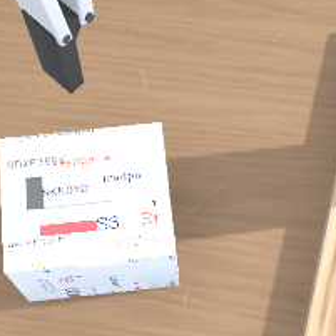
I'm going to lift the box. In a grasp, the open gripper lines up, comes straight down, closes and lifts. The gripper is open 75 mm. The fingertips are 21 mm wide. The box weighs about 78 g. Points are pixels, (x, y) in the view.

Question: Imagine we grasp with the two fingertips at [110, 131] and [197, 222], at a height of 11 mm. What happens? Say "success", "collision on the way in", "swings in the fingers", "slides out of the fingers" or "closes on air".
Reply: slides out of the fingers
